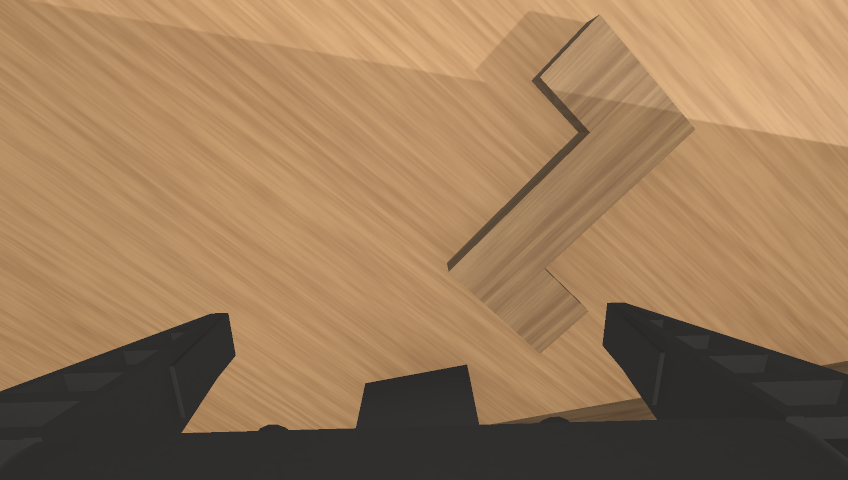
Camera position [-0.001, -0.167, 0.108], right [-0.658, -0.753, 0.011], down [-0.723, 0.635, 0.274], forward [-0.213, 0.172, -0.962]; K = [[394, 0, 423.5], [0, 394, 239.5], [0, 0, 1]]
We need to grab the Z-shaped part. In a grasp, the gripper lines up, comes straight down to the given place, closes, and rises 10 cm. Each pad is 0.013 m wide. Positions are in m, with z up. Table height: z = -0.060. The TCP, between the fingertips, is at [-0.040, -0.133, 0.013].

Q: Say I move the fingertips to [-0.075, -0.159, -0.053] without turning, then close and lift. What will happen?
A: It's held firmly, and lifts cleanly.

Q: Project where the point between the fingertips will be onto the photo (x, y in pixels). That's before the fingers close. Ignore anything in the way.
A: [516, 274]
